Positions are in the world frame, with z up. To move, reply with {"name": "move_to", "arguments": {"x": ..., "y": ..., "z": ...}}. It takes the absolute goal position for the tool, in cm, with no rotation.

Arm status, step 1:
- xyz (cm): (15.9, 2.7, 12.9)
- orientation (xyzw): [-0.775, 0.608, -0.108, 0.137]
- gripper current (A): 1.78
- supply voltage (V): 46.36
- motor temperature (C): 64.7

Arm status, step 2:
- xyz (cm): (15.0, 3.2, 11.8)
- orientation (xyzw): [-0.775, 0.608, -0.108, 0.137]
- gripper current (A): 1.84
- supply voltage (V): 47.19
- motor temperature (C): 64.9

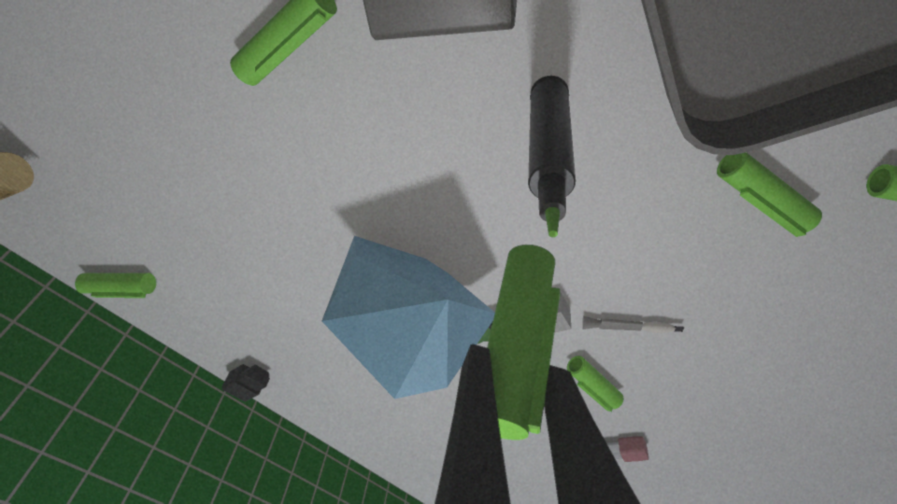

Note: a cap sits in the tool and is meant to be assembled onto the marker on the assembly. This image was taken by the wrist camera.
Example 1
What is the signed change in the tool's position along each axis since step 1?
(-0.9, 0.5, -1.1)
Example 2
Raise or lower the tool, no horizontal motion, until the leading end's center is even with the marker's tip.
{"name": "move_to", "arguments": {"x": 15.0, "y": 3.2, "z": 11.2}}
